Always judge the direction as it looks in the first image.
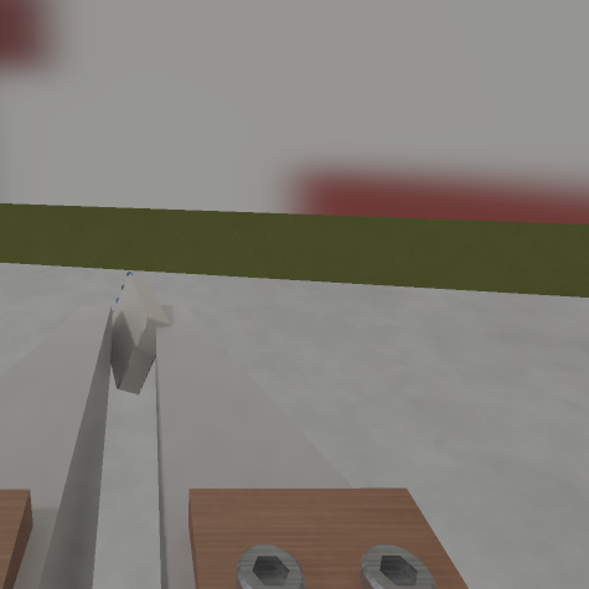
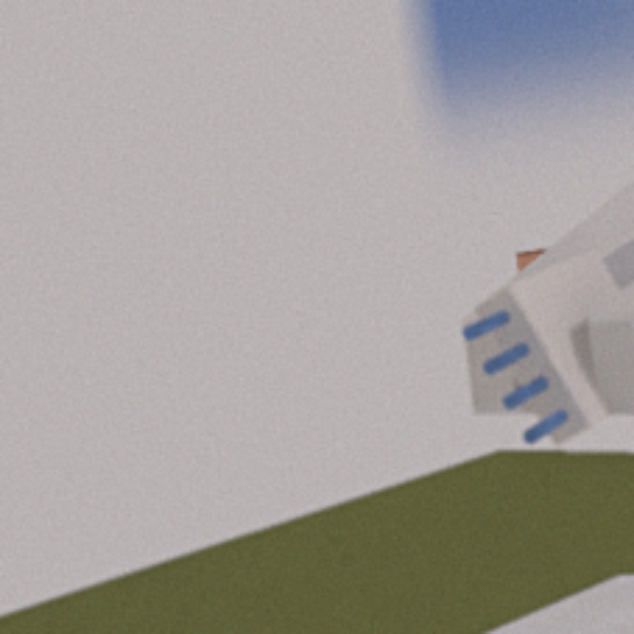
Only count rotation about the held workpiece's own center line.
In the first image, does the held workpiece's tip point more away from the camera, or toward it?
Away

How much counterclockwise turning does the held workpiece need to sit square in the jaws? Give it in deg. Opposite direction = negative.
+23

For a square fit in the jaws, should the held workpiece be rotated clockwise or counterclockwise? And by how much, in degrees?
23° counterclockwise
